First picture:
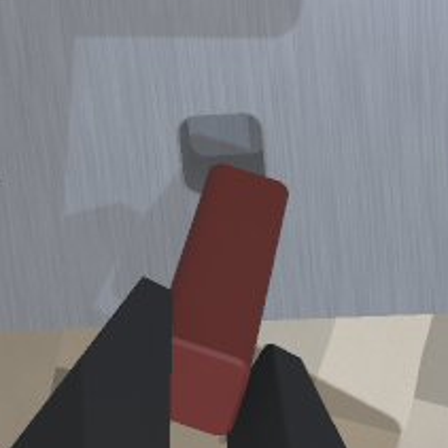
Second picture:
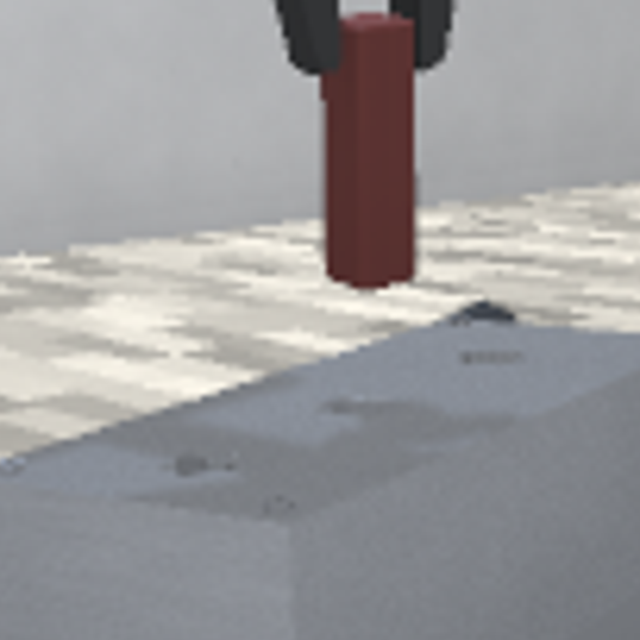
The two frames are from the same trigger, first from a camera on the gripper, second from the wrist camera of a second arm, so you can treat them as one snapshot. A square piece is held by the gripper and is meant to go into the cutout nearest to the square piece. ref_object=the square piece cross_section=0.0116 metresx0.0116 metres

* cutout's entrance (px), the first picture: [221, 155]
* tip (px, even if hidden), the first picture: [241, 204]
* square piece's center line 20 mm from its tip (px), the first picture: [220, 283]
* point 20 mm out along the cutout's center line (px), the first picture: [215, 209]
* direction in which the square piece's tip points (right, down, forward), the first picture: [0.25, -0.37, 0.89]
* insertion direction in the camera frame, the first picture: [0.15, -0.27, 0.95]
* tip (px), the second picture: [370, 278]
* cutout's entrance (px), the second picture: [363, 404]
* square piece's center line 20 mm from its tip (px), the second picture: [369, 157]
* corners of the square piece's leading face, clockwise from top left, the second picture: [324, 277], [376, 265], [416, 280], [363, 292]
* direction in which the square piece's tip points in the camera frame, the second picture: [-0.01, 0.95, 0.30]
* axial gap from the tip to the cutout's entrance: 19.8 mm
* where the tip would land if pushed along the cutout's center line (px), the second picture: [374, 399]
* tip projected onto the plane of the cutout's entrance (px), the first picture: [245, 151]
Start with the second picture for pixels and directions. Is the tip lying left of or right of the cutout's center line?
right
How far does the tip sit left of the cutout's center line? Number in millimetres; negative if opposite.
-1.7
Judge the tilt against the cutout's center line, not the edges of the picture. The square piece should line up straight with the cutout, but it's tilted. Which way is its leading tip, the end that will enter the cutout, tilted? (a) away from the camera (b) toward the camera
a
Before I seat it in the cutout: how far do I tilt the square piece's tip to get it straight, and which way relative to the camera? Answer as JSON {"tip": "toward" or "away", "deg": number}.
{"tip": "toward", "deg": 9}
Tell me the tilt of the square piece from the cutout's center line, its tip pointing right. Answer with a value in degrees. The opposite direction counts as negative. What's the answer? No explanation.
-1
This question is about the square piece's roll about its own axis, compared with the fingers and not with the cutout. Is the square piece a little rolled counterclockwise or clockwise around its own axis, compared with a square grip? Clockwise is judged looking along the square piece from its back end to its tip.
counterclockwise
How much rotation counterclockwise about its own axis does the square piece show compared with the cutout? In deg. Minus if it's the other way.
-20
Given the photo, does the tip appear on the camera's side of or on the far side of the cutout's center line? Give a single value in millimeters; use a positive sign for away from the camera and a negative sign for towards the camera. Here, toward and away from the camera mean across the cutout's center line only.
3.4
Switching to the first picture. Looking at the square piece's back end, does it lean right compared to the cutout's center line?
no
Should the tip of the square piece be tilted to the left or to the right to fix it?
The tip should be tilted to the left.
